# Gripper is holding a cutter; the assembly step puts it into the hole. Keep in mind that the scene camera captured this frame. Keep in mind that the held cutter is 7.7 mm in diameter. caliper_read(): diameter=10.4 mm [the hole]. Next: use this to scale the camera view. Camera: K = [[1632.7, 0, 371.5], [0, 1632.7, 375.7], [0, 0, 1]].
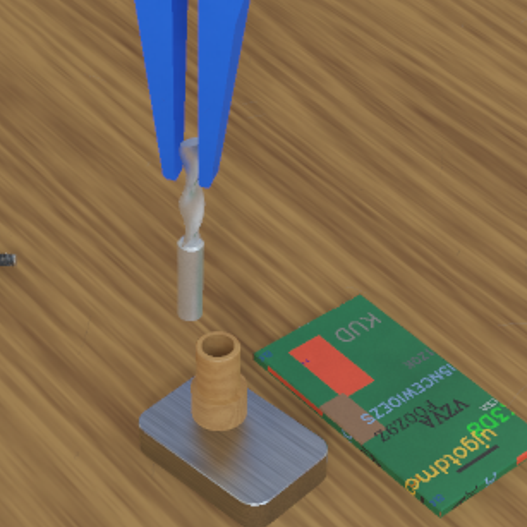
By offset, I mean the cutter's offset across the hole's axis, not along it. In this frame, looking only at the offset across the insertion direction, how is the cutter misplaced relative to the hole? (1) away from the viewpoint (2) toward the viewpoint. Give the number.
1
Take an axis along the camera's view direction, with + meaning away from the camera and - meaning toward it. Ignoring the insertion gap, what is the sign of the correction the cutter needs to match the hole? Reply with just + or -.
-
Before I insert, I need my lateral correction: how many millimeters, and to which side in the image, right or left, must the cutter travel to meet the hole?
8.4 mm, right
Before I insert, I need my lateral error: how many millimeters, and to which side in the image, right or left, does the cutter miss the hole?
8.4 mm, left
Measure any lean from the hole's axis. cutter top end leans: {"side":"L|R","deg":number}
{"side":"R","deg":2}
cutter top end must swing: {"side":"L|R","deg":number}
{"side":"L","deg":2}
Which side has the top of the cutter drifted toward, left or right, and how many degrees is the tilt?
Right, 2°
